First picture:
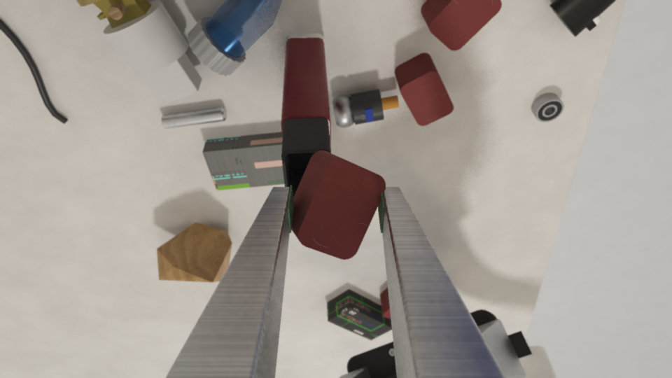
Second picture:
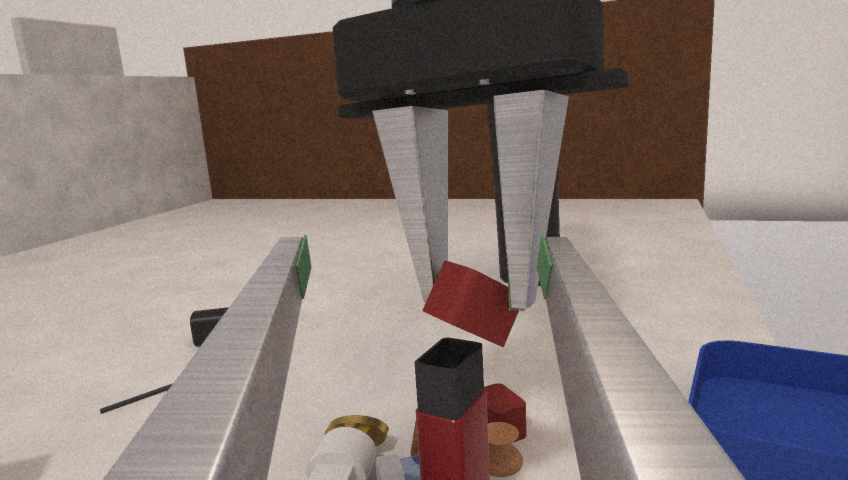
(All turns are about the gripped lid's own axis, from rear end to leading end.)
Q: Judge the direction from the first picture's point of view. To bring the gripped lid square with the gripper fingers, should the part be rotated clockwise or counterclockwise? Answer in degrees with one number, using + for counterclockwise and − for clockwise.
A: +25
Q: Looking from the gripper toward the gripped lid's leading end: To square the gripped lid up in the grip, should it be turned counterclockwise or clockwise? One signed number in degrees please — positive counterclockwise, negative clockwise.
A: +25
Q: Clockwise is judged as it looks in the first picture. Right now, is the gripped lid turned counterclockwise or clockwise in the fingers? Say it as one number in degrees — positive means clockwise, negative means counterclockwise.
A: +25
